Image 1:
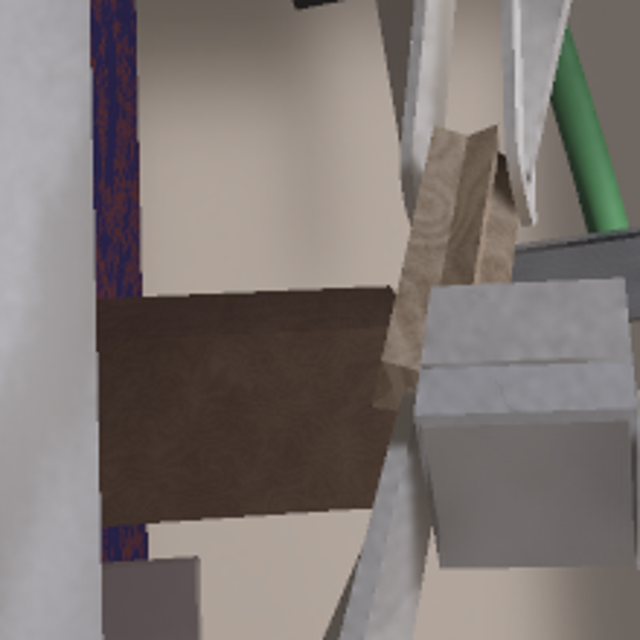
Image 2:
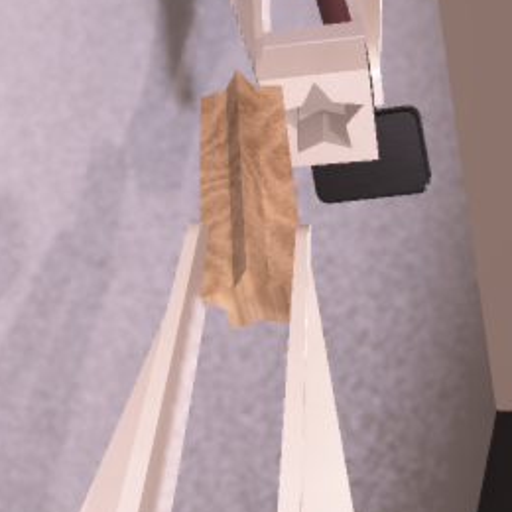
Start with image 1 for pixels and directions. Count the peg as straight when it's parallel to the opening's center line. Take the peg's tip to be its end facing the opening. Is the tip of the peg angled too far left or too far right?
Too far left
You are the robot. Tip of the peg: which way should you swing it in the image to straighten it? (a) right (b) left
a
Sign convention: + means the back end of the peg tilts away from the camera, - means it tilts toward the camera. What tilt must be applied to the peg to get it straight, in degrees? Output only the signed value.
+9
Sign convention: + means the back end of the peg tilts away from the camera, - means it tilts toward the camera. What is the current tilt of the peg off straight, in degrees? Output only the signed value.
-9
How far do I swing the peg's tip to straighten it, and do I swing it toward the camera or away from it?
9°, toward the camera
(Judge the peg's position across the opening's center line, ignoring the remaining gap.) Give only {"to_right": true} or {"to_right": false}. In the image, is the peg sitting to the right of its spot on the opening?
{"to_right": false}
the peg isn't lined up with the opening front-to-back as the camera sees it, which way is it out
back, away from the camera
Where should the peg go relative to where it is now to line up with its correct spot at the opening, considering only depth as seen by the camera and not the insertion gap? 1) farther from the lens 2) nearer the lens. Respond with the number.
2
